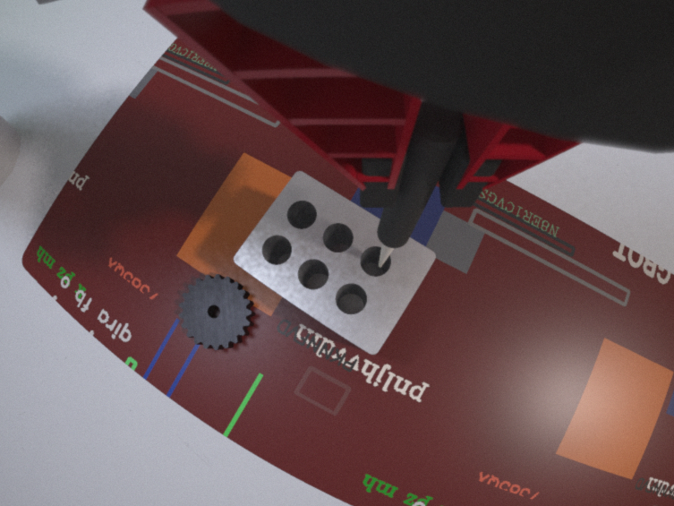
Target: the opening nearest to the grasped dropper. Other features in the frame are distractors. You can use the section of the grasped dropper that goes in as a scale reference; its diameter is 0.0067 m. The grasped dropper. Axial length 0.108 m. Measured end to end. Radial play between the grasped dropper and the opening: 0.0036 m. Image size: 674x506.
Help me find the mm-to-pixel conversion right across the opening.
2.2
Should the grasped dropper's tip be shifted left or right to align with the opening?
left
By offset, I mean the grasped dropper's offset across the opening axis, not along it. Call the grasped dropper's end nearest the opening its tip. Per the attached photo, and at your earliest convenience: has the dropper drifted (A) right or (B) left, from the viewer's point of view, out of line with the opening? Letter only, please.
A
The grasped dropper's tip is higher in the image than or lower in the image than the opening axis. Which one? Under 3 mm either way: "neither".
neither
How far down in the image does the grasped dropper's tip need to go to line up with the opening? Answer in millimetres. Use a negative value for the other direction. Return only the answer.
-2
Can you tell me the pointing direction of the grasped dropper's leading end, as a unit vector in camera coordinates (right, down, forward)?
[-0.05, 0.45, 0.89]
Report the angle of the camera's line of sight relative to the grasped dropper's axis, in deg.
18.0
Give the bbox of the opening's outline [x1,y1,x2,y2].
[360, 246, 391, 276]
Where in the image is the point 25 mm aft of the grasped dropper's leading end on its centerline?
[387, 247]
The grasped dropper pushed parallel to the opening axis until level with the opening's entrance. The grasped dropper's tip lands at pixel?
[379, 265]
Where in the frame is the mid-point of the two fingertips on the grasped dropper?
[416, 183]
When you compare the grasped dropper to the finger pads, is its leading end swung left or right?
left
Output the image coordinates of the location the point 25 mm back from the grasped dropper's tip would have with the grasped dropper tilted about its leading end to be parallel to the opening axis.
[384, 254]
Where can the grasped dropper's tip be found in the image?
[379, 265]
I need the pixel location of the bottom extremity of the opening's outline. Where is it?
[375, 276]
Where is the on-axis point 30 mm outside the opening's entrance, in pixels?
[380, 246]
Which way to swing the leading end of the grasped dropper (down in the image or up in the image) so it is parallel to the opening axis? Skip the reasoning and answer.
up
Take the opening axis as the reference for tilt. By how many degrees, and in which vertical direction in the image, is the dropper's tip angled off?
6.1° down
